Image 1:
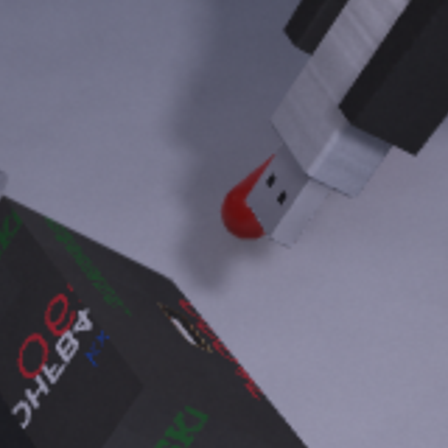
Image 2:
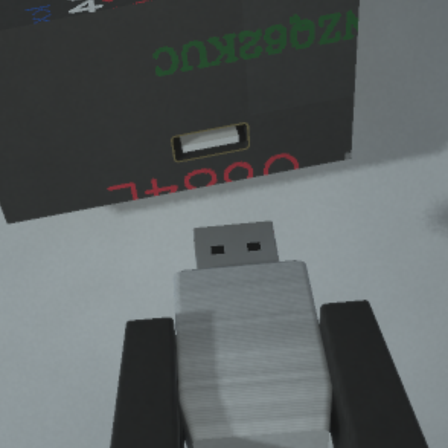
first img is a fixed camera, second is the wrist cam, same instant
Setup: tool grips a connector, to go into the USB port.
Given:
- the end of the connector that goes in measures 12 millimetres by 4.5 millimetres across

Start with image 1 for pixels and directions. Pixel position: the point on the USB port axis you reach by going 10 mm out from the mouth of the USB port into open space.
(220, 275)
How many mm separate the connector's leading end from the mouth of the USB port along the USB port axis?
20.4 mm
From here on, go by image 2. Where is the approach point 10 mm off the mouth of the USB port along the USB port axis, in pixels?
(221, 181)
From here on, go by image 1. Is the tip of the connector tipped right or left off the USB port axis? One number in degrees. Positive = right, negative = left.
0
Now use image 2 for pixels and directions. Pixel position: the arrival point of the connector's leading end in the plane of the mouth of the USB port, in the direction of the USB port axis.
(211, 151)
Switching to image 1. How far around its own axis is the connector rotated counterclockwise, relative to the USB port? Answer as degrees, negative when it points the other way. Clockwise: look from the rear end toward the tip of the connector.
-2
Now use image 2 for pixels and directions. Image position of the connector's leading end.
(232, 234)
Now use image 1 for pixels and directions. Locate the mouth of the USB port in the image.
(184, 327)
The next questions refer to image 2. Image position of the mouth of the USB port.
(210, 142)
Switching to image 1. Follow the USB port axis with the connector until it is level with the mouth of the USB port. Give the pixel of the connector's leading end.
(193, 332)
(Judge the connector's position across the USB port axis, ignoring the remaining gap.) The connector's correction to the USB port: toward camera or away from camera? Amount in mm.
Toward camera, 1.0 mm.
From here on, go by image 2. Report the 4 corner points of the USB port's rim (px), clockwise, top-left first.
(172, 137), (246, 123), (248, 147), (175, 161)
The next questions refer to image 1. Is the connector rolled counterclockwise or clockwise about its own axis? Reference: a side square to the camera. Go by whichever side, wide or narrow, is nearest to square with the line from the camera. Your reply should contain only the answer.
counterclockwise
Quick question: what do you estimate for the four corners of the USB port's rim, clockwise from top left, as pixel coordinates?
(158, 303), (181, 314), (211, 352), (188, 341)
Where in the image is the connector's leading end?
(267, 224)
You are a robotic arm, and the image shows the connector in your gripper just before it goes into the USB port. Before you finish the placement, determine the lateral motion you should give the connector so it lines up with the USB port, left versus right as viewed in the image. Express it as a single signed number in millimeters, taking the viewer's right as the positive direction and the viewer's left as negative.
-1.6 mm
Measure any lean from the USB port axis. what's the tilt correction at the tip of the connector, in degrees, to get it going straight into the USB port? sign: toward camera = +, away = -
+7°
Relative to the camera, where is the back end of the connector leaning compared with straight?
Toward the camera
